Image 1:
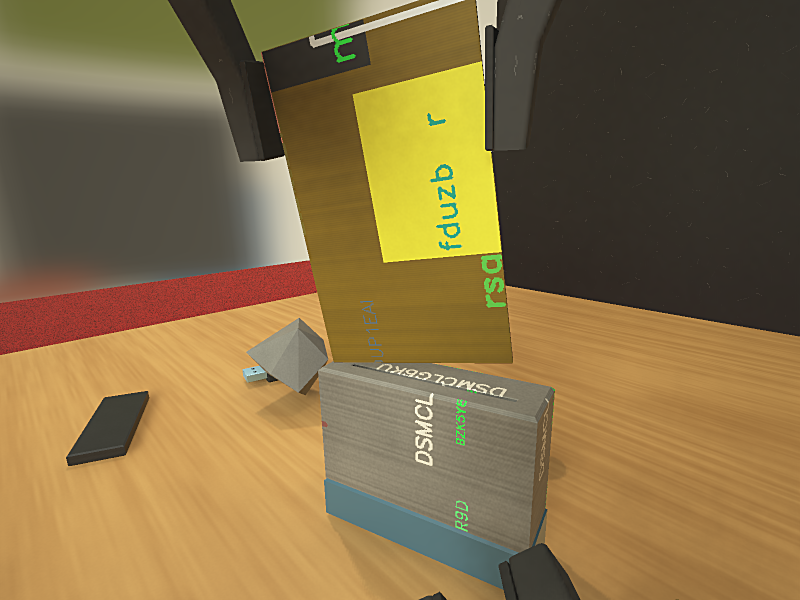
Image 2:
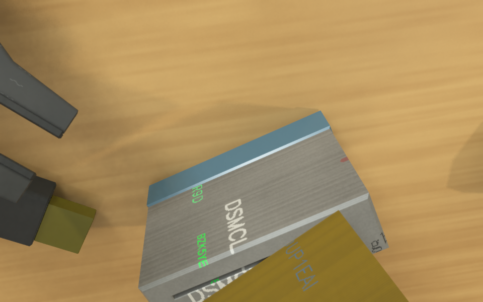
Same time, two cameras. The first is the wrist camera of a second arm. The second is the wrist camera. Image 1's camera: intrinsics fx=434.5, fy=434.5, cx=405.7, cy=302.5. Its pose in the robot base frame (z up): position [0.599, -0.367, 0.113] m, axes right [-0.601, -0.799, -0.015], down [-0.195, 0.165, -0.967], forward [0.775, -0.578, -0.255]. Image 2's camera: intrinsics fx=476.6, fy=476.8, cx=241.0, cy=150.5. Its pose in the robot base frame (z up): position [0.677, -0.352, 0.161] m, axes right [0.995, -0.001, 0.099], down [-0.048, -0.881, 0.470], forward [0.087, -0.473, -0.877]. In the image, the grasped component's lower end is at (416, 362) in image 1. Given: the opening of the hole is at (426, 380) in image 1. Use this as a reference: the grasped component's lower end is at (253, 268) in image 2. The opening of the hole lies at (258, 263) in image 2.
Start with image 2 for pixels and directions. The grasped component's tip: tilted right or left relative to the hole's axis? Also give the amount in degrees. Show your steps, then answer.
Tip at (253, 268)
10 mm back along its center line: (261, 291)
If it were straight, that would be at (258, 295)
The difference has a component of 3.2 px right
At about 4.08 px/mm, that's 3.2 / 4.08 = 0.8 mm
Its rear end leans asin(0.8 / 10) = 5° that way, so its tip points left
Final answer: 5° left
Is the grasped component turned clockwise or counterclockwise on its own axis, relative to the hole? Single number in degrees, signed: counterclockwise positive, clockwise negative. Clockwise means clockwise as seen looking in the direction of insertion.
9
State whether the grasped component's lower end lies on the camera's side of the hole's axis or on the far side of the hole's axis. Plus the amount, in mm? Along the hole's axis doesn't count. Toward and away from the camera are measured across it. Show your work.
Image 2: tip at (253, 268), hole at (258, 263)
Image 1: tip at (416, 362), hole at (426, 380)
Let g be the gap along the axis, d the offset away from image 2's camera, and s the offset to the right in image 2
s ≈ -1.6 mm
In image 2 it looks 1.0 mm out along the axis: 0.67 g + 0.74 d + 0.01 s = 1.0
In image 1 it looks 5.1 mm out along the axis: 0.91 g + 0.31 d + 0.28 s = 5.1
Solving: g = 8.1 mm, d = -6.0 mm
Final answer: 6.0 mm to the camera's side
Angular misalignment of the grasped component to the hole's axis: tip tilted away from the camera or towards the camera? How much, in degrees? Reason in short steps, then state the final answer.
If it were straight, the grasped component would be seen about 43° from end-on
It's seen about 35° from end-on
Its rear end leans 43 - 35 = 8° towards the camera, so its tip points away from the camera
Final answer: 8° away
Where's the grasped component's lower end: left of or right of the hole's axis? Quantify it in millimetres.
1.6 mm left
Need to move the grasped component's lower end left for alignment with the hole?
no
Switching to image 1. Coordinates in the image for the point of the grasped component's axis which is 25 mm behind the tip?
(401, 278)
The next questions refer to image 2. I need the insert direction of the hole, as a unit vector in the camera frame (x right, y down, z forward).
[-0.10, -0.47, 0.88]
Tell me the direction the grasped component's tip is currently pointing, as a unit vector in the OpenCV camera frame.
[-0.16, -0.34, 0.93]
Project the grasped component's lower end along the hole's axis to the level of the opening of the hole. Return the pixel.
(250, 247)
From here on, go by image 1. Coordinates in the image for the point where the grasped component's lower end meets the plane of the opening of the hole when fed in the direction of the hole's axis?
(416, 388)
